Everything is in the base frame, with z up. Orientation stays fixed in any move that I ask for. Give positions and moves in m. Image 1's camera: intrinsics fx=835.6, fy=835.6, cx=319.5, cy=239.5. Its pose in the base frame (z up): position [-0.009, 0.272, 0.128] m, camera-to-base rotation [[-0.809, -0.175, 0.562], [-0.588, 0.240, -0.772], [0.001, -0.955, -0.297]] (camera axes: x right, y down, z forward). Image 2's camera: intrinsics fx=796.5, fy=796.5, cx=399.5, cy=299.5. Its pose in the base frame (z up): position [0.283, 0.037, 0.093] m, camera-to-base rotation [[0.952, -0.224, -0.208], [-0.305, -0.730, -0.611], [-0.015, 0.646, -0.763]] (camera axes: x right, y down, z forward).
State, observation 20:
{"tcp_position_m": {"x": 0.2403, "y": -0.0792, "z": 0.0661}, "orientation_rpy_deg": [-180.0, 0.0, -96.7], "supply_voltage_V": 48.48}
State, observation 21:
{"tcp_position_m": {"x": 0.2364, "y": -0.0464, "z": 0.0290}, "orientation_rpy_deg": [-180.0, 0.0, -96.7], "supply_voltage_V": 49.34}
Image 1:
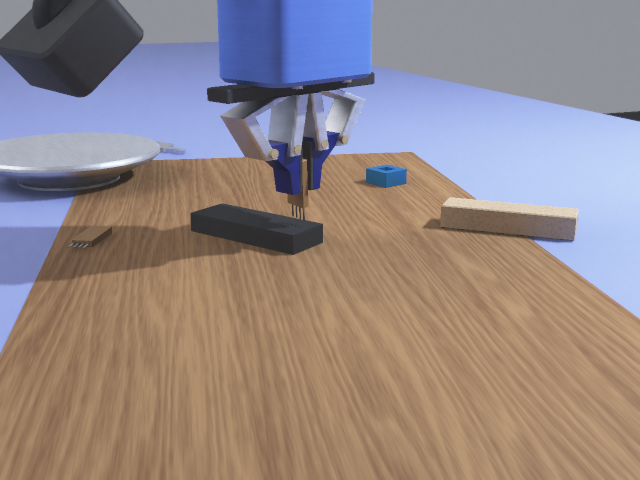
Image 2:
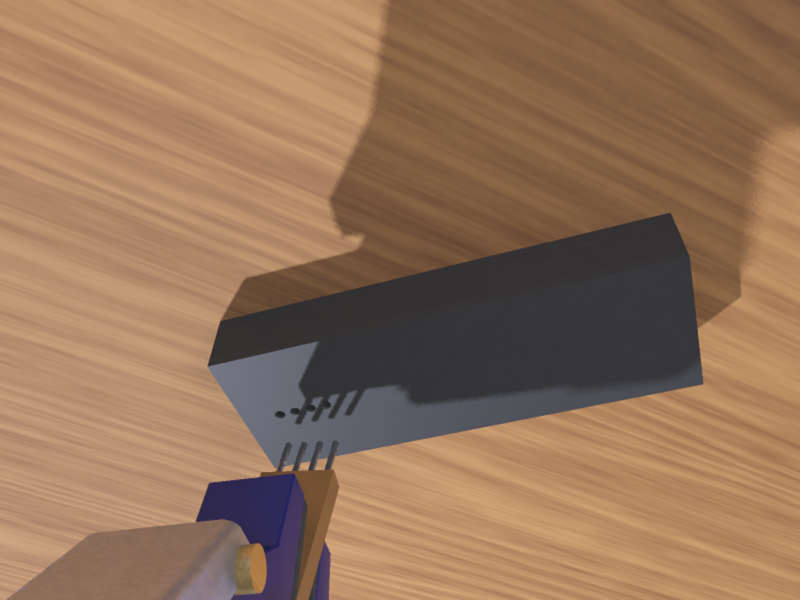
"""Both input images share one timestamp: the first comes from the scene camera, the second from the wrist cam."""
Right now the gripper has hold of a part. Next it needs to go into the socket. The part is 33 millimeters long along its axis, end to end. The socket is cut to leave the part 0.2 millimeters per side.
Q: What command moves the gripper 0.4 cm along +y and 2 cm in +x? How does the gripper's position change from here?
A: {"x": 0.0200, "y": 0.0040, "z": 0.0000}
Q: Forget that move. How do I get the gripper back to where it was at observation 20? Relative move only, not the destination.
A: {"x": 0.0039, "y": -0.0328, "z": 0.0371}
